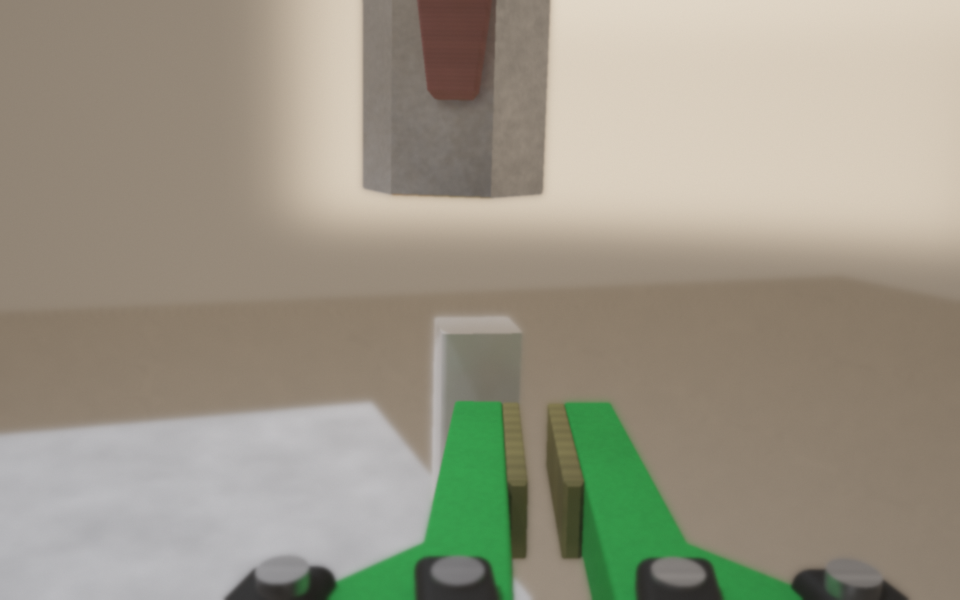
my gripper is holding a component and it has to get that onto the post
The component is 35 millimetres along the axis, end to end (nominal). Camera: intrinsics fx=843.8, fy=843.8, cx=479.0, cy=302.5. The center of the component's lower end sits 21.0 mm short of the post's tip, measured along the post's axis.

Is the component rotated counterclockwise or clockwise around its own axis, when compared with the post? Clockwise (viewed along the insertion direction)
Clockwise

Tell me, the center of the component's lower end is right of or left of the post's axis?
Left

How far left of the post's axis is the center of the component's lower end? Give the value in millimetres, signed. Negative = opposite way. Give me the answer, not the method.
4.4

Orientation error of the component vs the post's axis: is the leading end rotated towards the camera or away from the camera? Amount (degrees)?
0°

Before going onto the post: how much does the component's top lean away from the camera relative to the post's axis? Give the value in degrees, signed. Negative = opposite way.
0

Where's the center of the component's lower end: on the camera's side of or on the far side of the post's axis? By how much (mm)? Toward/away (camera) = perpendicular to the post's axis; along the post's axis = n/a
Camera's side, 1.0 mm
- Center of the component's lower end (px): (451, 192)
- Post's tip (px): (477, 324)
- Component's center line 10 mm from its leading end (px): (453, 126)
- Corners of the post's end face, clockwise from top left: (433, 316), (508, 316), (524, 333), (442, 334)
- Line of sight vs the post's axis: 78°
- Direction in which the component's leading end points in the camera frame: [-0.03, 0.98, 0.19]
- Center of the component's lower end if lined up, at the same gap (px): (480, 192)
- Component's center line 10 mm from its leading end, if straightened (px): (453, 126)
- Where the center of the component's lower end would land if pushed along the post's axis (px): (449, 325)
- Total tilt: 0°
